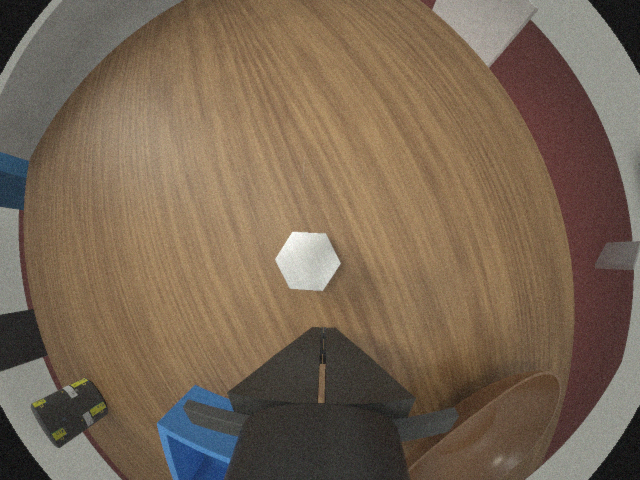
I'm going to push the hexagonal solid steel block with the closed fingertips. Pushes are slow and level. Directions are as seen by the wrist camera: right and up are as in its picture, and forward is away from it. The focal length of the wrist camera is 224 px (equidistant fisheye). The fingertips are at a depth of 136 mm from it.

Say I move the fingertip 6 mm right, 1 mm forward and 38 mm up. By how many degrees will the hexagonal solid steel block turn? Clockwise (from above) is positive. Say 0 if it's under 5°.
-21

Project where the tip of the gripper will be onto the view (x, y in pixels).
(333, 272)

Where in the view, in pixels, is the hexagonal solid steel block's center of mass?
(308, 260)

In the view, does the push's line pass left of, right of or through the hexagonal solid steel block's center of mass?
Right of it
